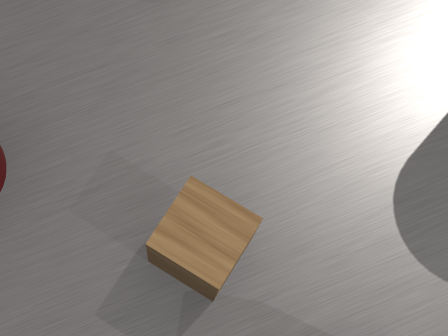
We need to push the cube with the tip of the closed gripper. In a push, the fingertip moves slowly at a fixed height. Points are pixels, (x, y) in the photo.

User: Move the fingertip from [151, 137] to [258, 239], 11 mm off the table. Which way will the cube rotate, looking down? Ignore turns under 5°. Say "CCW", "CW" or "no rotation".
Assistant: CW
